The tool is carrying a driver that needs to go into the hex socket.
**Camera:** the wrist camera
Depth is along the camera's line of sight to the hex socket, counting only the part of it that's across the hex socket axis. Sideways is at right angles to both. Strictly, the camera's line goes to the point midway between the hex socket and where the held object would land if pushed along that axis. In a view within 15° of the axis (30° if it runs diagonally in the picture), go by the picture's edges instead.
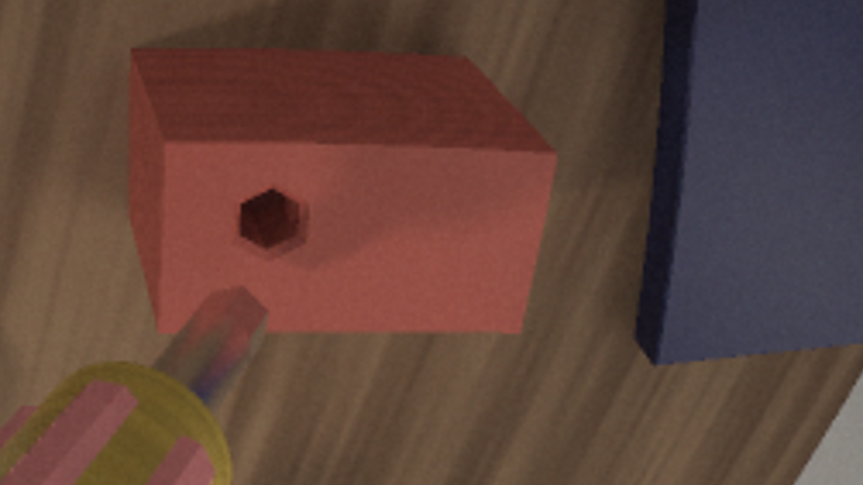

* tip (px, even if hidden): [238, 315]
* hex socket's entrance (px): [270, 223]
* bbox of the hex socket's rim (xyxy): [240, 193, 301, 252]
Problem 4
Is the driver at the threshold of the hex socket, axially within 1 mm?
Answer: no
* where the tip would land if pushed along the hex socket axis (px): [221, 267]
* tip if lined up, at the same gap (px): [291, 269]
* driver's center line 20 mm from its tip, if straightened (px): [267, 401]
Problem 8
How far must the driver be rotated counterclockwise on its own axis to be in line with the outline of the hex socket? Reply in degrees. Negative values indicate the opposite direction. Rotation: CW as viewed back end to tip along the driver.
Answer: 5
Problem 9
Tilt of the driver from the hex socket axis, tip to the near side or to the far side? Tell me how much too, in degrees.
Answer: far side, 17°
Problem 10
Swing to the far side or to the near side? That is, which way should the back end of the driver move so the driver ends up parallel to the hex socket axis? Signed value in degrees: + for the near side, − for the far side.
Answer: -17
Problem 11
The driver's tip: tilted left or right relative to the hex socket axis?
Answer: right
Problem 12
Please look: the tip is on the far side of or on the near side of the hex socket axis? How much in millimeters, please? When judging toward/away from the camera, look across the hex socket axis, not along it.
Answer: far side, 3.8 mm
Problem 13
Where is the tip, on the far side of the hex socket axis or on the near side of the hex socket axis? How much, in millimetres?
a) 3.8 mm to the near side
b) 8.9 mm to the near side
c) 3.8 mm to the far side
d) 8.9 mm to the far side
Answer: c
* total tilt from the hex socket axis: 28°
